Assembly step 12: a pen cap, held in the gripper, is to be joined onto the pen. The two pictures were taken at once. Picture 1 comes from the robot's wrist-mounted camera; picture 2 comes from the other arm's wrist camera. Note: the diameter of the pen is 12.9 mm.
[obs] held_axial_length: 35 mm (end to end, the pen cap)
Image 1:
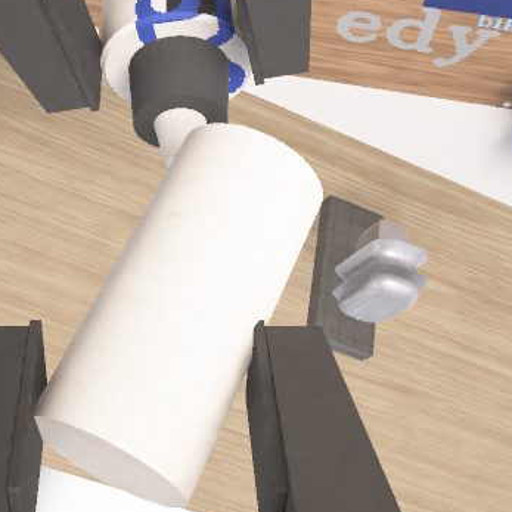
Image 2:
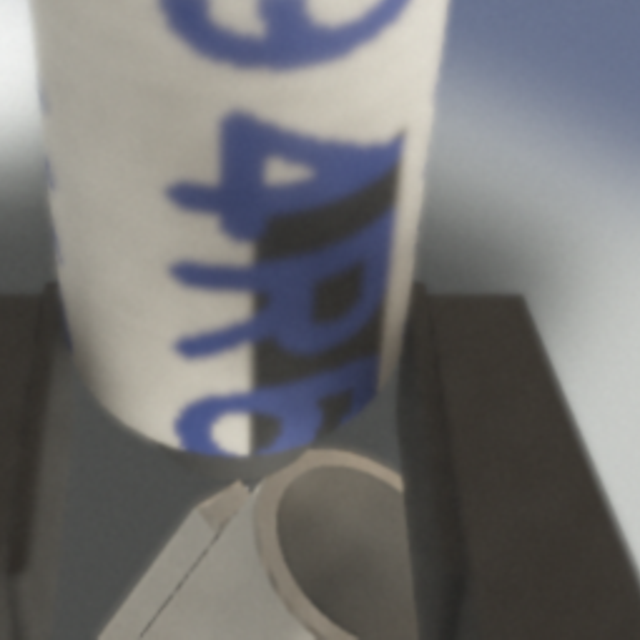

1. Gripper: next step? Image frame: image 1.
Tilt the pen cap's rear end 26° right, pivoting on its leading end. Move the pen cap 8.0 mm left and 5.6 mm farther from the camera. Then guide it straight on.
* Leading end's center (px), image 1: x=252, y=171
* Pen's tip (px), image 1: x=181, y=163
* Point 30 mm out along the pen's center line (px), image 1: x=187, y=410
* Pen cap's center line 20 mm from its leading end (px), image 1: x=175, y=324
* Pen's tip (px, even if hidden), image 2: x=233, y=451
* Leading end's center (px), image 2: x=367, y=552
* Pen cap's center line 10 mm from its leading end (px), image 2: x=297, y=632
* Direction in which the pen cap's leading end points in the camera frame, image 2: [0.44, -0.73, -0.53]
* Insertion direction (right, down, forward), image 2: [0.00, -0.75, -0.67]
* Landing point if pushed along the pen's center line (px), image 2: x=372, y=509
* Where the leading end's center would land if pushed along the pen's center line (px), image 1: x=249, y=133

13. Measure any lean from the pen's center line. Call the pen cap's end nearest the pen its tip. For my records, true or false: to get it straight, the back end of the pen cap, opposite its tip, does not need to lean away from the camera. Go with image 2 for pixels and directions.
False

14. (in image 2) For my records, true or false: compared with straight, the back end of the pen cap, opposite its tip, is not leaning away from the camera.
True
